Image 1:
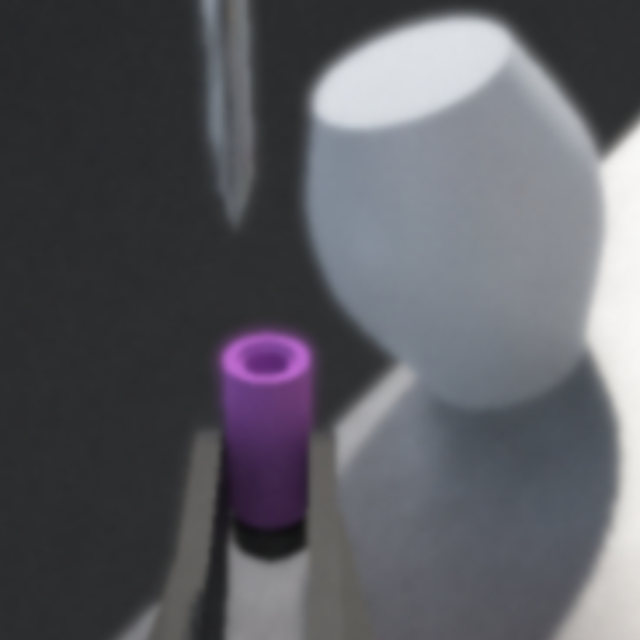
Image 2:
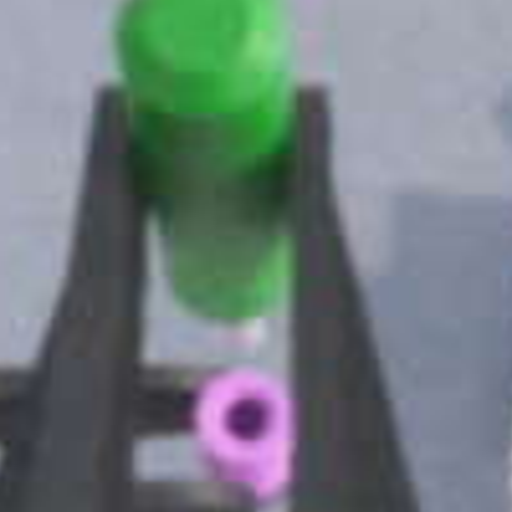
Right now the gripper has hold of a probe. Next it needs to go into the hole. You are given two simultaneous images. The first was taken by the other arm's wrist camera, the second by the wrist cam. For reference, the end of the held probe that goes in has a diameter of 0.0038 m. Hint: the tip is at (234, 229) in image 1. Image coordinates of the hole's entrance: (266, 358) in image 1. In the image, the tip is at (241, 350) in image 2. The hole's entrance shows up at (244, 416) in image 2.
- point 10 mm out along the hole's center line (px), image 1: (263, 269)
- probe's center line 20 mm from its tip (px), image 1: (225, 23)
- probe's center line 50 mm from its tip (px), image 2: (216, 157)
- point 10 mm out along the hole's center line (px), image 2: (241, 390)
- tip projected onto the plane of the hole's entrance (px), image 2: (245, 389)
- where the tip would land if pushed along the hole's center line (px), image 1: (240, 356)

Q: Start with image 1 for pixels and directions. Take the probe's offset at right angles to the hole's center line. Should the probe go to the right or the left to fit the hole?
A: It should go to the right.

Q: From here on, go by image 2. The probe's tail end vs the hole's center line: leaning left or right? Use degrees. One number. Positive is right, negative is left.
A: -0.5

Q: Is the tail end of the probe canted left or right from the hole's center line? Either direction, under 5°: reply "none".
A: none
